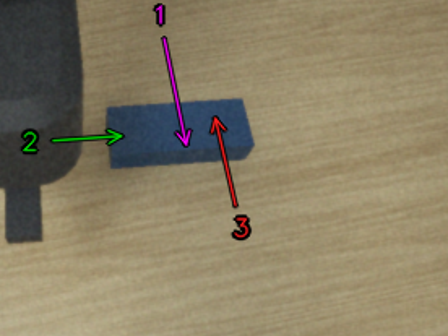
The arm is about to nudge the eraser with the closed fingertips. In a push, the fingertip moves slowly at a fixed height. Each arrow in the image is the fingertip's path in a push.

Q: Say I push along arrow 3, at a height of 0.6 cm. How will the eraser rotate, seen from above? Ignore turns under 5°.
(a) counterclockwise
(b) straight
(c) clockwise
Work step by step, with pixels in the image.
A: The push goes from (235, 205) to (215, 118).
In the image, it goes mostly up.
The center of mass is at (176, 133).
The push's line passes right of the center of mass.
Pushing up, right of the center of mass, turns it counterclockwise.
Answer: a
